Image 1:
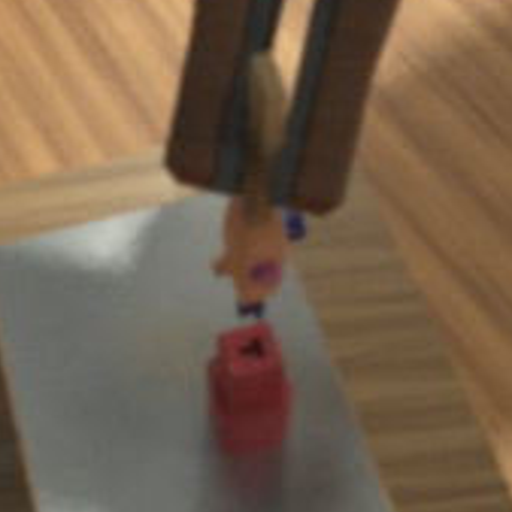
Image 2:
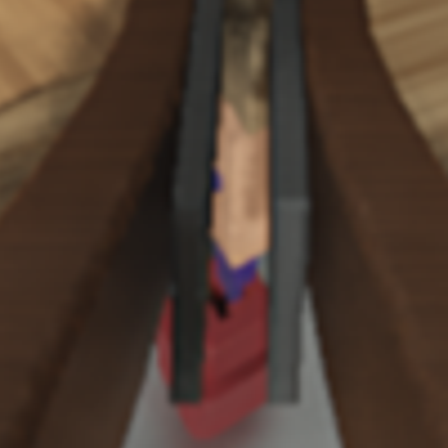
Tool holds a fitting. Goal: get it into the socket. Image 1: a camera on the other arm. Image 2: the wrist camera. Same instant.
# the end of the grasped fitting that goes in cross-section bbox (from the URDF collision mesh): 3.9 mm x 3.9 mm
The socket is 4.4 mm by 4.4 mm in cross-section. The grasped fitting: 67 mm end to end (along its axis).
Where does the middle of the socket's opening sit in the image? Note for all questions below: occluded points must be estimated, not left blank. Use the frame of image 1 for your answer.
[250, 349]
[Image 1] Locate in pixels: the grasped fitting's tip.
[248, 312]
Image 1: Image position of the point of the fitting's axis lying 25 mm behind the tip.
[254, 245]
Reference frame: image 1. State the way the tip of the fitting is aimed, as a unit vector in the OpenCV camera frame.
[-0.01, 0.37, 0.93]
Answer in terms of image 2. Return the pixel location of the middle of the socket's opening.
[227, 295]
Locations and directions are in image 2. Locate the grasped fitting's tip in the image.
[238, 281]
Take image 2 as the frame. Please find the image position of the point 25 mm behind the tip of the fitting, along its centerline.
[242, 170]
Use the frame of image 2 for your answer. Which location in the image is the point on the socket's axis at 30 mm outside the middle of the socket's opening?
[240, 201]
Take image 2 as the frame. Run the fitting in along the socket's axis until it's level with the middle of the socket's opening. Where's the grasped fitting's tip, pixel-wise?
[234, 309]
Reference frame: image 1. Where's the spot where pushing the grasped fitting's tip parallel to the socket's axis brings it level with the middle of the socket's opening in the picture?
[247, 340]
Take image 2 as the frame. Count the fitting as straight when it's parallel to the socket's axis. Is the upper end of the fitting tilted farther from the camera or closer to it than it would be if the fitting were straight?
farther
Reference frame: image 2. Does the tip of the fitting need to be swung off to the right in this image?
No.
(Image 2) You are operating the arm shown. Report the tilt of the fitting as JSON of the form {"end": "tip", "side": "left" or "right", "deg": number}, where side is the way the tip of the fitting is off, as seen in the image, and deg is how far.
{"end": "tip", "side": "right", "deg": 3}
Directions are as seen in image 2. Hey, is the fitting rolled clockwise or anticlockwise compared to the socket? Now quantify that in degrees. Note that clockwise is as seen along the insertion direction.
Can't tell exactly from this view: probably between 10° clockwise and 23° anticlockwise. I'd look again from closer, or from another side.
